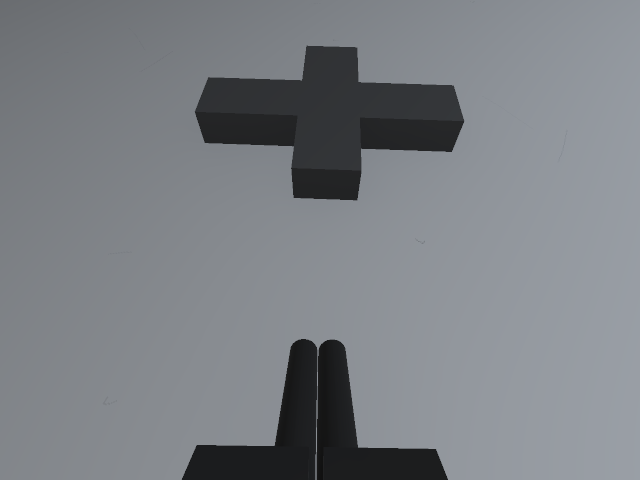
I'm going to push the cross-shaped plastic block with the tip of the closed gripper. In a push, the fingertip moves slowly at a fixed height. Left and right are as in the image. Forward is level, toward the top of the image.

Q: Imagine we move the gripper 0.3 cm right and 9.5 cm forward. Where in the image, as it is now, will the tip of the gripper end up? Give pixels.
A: [325, 139]

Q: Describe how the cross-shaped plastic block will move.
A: It slides along with almost no turn.
